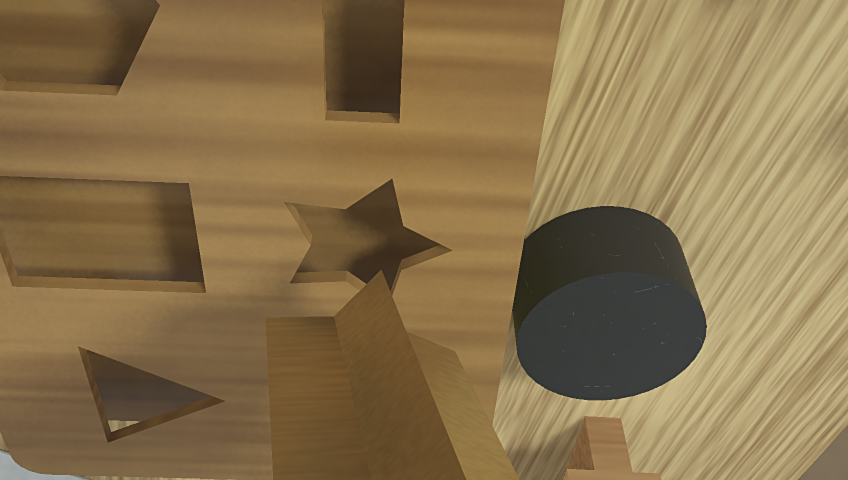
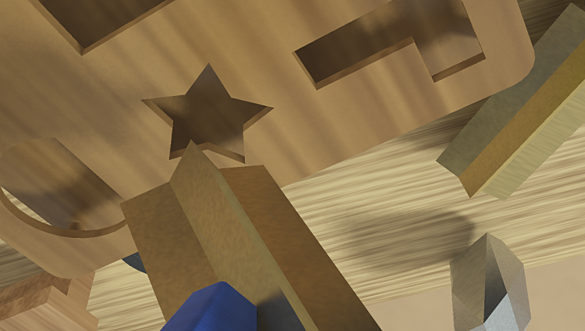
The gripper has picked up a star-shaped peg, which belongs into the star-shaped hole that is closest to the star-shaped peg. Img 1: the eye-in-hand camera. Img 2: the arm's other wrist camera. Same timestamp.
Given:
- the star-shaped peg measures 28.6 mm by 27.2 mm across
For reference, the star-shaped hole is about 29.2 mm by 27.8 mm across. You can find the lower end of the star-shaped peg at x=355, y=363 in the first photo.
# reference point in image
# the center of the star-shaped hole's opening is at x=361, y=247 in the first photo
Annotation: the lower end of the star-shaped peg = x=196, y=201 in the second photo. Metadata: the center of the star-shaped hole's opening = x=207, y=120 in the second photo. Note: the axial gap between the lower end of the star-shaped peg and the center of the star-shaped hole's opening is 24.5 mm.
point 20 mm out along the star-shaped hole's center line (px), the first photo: x=354, y=335
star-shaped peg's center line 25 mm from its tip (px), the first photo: x=379, y=458
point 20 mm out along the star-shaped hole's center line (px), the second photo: x=201, y=182
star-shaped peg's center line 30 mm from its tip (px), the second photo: x=258, y=316
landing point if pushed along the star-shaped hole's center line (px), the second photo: x=204, y=123
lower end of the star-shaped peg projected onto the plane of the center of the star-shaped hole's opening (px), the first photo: x=363, y=252

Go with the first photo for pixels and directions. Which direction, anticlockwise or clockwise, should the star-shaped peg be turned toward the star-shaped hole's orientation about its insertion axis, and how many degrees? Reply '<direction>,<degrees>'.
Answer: clockwise,3

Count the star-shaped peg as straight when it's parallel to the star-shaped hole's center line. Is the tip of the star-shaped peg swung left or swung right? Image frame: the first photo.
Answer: It's swung left.

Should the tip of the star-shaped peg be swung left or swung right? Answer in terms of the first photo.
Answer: It should be swung right.

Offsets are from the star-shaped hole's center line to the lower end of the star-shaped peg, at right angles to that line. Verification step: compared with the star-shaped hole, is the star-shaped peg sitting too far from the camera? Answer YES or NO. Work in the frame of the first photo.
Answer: YES

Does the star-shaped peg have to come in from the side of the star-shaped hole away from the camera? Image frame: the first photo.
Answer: Yes

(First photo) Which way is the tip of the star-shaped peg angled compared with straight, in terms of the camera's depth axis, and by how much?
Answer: Away from the camera, 23°

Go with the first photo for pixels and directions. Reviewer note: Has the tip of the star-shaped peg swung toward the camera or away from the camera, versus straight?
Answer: The tip has swung 23° away from the camera.

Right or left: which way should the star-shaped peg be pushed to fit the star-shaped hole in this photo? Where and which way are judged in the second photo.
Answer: It should be pushed to the right.

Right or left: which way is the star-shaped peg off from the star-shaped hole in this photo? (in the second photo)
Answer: It's off to the left.
